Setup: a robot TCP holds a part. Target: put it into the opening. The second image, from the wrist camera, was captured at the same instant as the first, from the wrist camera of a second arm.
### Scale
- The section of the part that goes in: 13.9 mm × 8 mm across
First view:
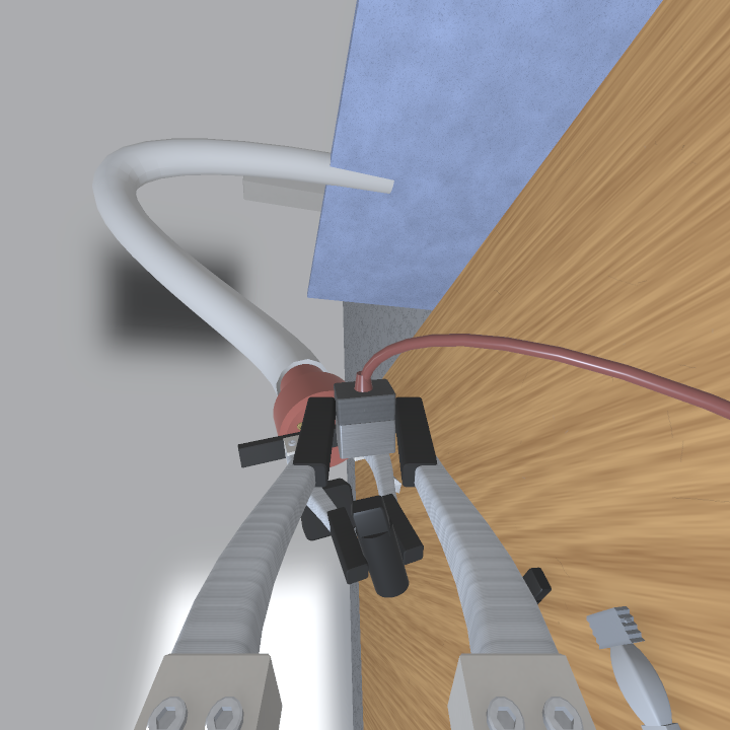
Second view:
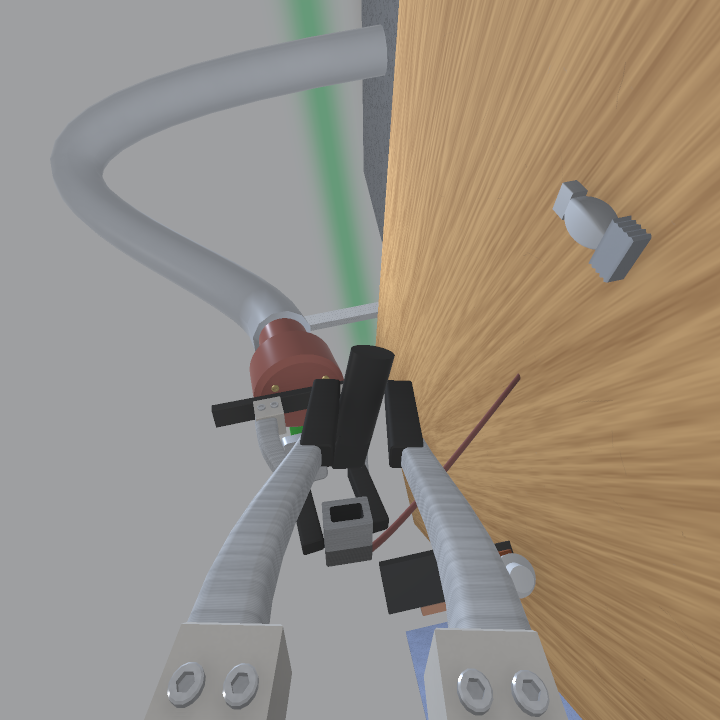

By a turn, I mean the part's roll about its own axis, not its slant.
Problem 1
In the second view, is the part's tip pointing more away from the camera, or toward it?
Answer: Away
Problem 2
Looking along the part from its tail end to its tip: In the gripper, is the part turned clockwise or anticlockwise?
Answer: Anticlockwise
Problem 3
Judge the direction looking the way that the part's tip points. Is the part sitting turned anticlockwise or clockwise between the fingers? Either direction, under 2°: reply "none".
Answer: Anticlockwise
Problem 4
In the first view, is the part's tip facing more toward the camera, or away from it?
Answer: Toward
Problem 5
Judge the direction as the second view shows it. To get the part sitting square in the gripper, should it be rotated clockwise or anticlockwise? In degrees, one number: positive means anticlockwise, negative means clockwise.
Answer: -18
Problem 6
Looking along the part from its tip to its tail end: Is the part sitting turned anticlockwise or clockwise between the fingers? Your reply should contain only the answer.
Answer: Clockwise
